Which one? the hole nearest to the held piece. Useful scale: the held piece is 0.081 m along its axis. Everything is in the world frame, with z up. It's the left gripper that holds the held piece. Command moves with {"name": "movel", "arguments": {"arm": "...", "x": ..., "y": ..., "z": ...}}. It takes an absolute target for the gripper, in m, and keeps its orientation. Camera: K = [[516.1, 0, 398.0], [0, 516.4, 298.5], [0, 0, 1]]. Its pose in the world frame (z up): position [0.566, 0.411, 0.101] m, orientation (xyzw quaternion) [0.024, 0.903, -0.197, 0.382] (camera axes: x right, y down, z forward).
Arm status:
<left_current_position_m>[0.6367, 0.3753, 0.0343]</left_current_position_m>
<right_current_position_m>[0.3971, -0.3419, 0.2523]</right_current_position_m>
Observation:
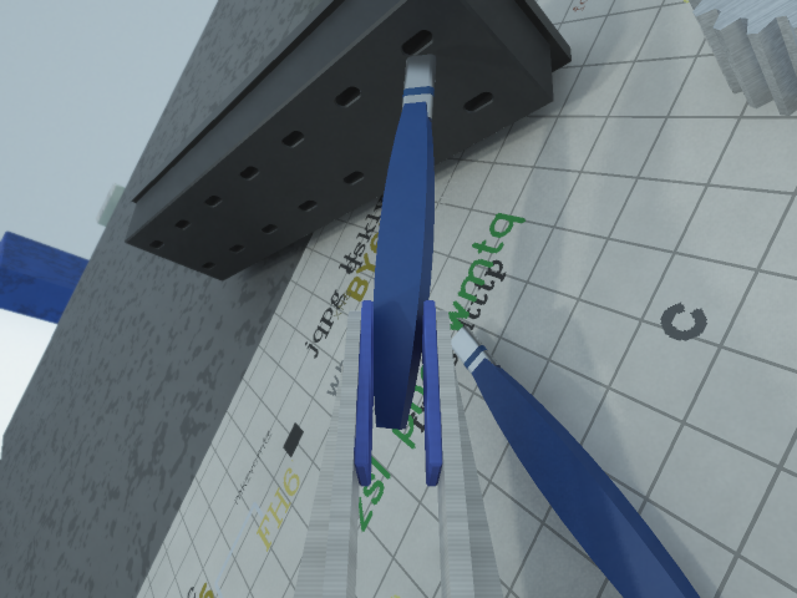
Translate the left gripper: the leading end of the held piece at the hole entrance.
{"name": "movel", "arguments": {"arm": "left", "x": 0.6370, "y": 0.3720, "z": 0.0359}}
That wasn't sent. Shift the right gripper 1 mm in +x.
{"name": "movel", "arguments": {"arm": "right", "x": 0.3981, "y": -0.3419, "z": 0.2523}}
